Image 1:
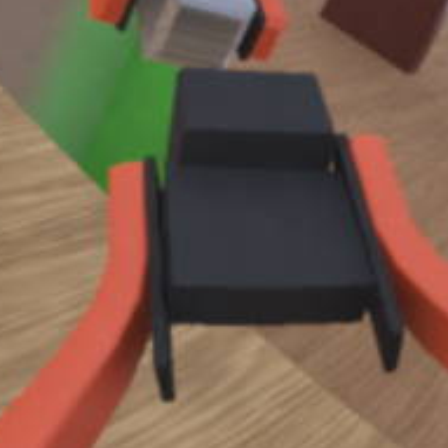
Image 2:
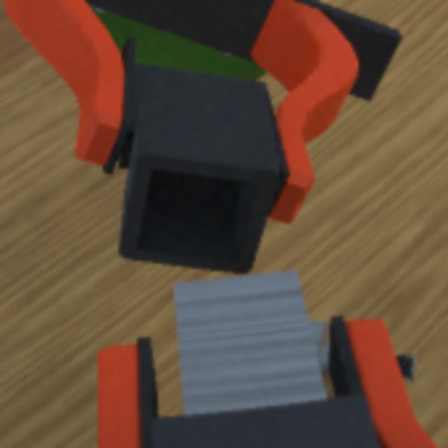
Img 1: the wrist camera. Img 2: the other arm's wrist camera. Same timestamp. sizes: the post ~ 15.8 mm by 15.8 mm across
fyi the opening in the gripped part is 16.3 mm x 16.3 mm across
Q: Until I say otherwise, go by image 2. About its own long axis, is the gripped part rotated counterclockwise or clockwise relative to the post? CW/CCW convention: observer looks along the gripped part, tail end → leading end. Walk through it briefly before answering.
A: Across its leading end, its midline runs from [126, 207] to [265, 226]
Matched to the post, that would run from [126, 220] to [267, 213]
So it's rolled about 14° counterclockwise
=> counterclockwise

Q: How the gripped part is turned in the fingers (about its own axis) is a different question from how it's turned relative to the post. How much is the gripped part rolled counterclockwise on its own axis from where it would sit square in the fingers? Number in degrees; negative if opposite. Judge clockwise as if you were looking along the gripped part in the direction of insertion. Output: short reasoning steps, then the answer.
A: Across its leading end, its midline runs from [126, 207] to [265, 226]
Square in the fingers, that would run from [129, 197] to [261, 236]
So it's rolled about 12° clockwise
=> -12

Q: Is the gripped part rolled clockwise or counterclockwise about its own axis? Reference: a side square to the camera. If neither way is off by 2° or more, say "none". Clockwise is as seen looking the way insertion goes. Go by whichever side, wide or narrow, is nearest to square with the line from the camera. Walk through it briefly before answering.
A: Across its leading end, its midline runs from [126, 207] to [265, 226]
Square to the camera, that would run from [125, 218] to [267, 216]
So it's rolled about 11° counterclockwise
=> counterclockwise

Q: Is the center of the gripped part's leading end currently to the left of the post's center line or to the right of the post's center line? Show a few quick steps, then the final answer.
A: Leading end at [196, 217], post at [235, 309]
Gap along the axis ≈ 21.6 mm
Pushed straight on, it lands at [209, 317]
Its miss has a component of 27.4 px left
Scale that way ≈ 7.46 px/mm
Offset = 27.4 / 7.46 = 3.7 mm
=> left

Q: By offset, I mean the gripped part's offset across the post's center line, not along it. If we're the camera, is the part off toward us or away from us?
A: away from us

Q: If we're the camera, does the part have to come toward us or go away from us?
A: toward us

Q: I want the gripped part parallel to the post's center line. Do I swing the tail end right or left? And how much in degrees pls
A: left, 4°

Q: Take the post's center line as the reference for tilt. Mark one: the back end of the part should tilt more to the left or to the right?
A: left

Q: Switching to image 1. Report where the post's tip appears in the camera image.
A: [200, 39]

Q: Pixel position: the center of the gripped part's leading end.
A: [239, 125]

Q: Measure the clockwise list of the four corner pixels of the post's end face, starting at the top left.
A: [181, 4], [243, 19], [219, 72], [157, 58]

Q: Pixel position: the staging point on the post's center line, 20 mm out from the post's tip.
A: [218, 109]

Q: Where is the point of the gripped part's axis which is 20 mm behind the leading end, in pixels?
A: [254, 212]

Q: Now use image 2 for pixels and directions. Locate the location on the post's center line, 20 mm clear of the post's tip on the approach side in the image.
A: [220, 216]

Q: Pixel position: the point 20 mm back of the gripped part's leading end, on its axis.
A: [195, 143]

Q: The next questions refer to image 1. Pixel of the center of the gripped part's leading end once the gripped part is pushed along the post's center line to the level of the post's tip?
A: [217, 48]
